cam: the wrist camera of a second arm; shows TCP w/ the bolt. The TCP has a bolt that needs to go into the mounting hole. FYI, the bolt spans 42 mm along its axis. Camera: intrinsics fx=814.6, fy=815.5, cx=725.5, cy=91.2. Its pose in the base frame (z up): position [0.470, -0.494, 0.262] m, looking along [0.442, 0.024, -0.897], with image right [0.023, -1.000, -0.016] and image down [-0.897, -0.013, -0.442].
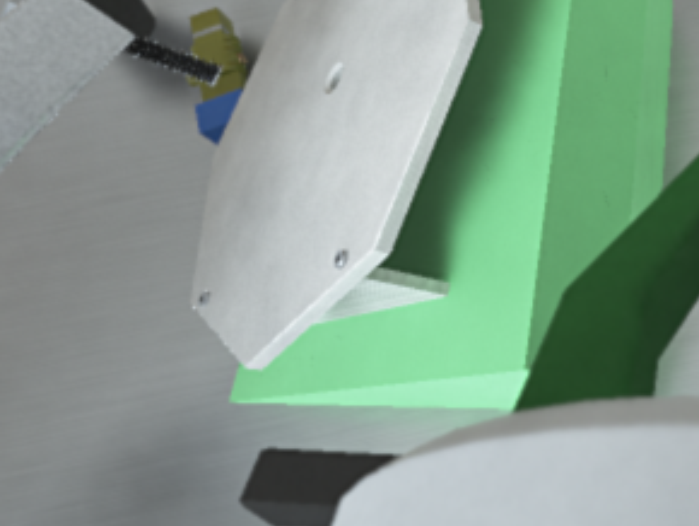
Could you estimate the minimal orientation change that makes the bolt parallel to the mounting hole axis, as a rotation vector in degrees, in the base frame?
[8, -4, 3]
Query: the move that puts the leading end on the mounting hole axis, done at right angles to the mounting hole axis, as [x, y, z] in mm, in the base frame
[8.9, -2.7, 2.2]
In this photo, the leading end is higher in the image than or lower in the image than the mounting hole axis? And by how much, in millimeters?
lower, 9.5 mm
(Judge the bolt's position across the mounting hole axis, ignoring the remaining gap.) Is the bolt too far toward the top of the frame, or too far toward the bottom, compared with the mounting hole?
Too far toward the bottom
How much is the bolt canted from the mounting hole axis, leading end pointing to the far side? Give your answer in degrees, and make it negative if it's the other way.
-9
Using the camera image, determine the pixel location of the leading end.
(217, 76)
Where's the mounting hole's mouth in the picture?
(333, 78)
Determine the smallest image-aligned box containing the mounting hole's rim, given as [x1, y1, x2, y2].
[326, 65, 341, 90]
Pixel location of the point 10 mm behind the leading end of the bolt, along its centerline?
(172, 59)
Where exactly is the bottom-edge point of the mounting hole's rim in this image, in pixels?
(328, 90)
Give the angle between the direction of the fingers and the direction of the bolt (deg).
74°
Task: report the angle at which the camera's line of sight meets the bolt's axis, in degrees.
85°
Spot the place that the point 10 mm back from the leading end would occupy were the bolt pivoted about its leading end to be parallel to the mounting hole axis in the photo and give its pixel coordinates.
(172, 60)
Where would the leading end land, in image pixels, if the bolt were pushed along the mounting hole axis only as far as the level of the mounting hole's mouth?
(319, 111)
